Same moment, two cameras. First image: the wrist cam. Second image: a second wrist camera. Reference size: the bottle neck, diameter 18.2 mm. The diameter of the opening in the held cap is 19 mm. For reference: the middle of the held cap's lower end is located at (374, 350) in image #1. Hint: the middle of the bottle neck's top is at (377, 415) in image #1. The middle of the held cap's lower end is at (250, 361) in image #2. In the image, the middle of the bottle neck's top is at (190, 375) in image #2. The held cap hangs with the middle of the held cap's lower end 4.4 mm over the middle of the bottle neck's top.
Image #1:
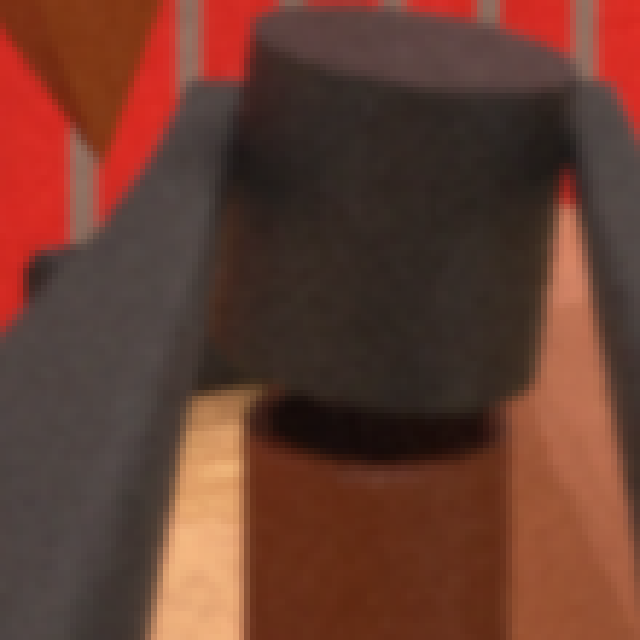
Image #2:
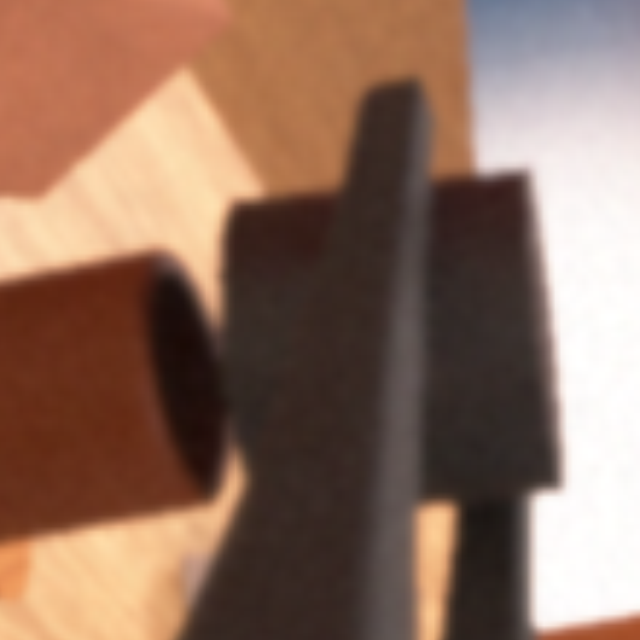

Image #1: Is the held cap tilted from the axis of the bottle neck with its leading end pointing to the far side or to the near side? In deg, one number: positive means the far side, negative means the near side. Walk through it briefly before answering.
If it were straight, the held cap would be seen about 69° from end-on
It's seen about 71° from end-on
Its tail end leans 71 - 69 = 2° to the far side, so its leading end points to the near side
=> -2

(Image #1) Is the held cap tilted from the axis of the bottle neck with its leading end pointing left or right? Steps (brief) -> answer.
Leading end at (374, 350)
20 mm back along its center line: (414, 50)
If it were straight, that would be at (374, 51)
The difference has a component of 39.9 px right
At about 14.89 px/mm, that's 39.9 / 14.89 = 2.7 mm
Its tail end leans asin(2.7 / 20) = 8° that way, so its leading end points left
=> Left
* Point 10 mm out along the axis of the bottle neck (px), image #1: (377, 266)
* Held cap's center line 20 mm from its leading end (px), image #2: (541, 330)
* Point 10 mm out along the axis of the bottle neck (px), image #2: (330, 348)
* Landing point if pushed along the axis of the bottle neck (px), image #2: (189, 373)
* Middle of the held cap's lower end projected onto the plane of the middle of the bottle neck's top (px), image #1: (373, 415)

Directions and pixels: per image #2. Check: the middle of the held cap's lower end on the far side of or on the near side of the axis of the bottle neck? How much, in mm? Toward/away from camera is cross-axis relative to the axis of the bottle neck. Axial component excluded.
Near side, 0.1 mm
